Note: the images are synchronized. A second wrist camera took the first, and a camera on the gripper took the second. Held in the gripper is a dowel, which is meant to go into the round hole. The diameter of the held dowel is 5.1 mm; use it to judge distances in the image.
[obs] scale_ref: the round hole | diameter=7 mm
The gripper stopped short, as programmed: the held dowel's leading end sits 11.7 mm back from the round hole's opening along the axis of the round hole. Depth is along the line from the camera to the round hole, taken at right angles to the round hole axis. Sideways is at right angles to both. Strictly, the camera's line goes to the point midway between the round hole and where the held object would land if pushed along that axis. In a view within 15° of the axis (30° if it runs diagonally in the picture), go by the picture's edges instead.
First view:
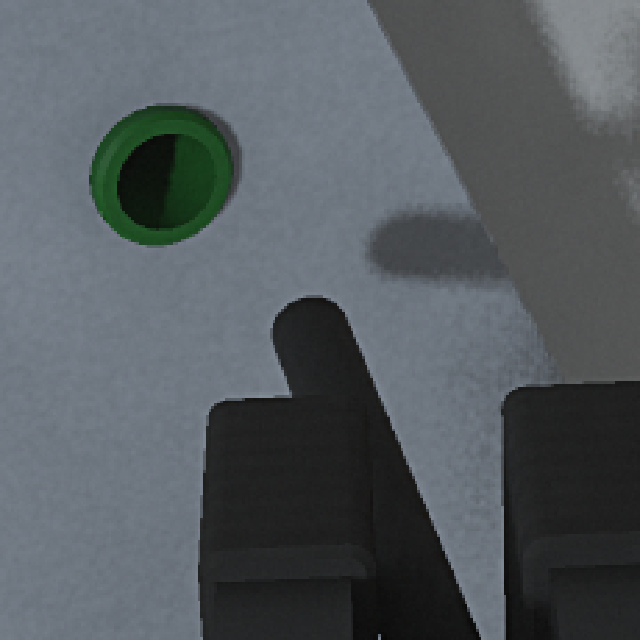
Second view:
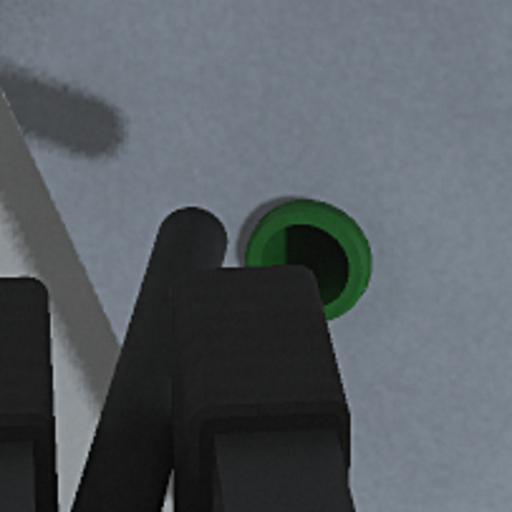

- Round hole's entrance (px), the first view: (166, 182)
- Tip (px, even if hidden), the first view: (308, 326)
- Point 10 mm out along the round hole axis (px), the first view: (215, 243)
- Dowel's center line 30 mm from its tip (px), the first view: (403, 568)
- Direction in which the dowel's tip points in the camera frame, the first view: [-0.18, -0.54, 0.82]
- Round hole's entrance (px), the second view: (304, 266)
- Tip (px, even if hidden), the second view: (193, 236)
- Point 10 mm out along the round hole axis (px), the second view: (271, 316)
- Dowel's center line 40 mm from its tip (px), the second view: (122, 490)
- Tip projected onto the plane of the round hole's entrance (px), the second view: (236, 181)
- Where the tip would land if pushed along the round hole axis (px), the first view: (248, 252)

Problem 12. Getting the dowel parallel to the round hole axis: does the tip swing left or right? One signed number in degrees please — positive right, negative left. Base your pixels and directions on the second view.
10

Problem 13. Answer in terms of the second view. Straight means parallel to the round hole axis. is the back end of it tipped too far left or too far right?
right

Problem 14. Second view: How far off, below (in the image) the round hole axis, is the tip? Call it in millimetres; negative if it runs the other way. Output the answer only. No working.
-6

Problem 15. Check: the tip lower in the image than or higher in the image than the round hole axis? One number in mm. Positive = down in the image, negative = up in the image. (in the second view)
-6

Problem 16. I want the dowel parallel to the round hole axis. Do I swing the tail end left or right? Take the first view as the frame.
Right

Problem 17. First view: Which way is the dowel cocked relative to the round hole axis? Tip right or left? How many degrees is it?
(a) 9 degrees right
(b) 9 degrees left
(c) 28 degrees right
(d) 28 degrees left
a
